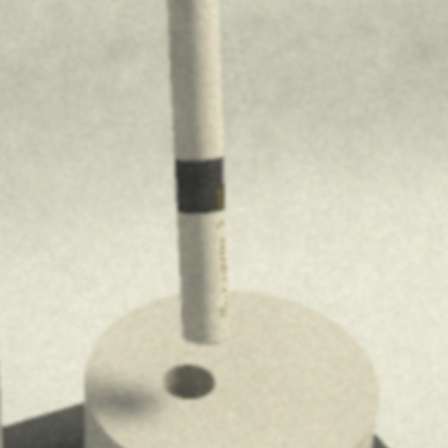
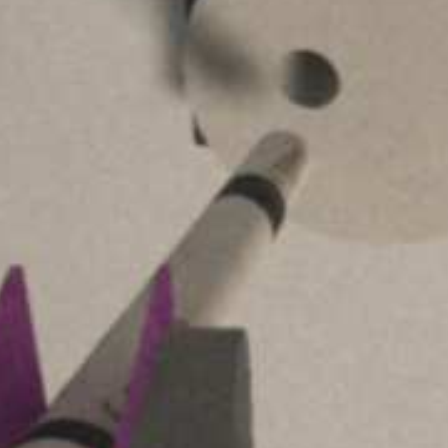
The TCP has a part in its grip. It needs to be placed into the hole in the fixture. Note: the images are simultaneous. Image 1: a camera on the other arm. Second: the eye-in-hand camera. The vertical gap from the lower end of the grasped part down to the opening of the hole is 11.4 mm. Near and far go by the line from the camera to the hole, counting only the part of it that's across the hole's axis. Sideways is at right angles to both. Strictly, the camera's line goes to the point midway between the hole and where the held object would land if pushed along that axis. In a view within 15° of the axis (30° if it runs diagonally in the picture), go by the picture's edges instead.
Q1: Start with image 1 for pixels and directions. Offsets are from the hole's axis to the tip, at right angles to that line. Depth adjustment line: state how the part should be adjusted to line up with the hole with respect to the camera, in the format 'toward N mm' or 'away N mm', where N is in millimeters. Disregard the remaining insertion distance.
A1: away 3 mm
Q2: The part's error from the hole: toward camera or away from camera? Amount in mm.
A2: Toward camera, 3 mm.
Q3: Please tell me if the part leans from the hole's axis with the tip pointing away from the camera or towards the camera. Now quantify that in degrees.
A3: Towards, 22°
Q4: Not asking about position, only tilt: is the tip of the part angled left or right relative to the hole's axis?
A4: Right
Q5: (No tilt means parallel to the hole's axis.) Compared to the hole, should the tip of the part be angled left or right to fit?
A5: Left.
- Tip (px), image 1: (206, 339)
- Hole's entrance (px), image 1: (188, 381)
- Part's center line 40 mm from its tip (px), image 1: (195, 68)
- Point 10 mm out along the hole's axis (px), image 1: (190, 331)
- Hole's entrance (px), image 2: (307, 79)
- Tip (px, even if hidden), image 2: (283, 158)
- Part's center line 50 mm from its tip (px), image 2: (172, 327)
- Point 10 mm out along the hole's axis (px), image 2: (283, 123)
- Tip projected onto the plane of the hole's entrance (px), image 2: (309, 107)
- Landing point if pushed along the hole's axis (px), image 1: (203, 396)
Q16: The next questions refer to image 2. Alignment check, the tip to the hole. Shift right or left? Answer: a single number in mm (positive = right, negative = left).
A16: -2
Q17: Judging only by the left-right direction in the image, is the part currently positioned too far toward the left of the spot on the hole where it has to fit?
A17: No
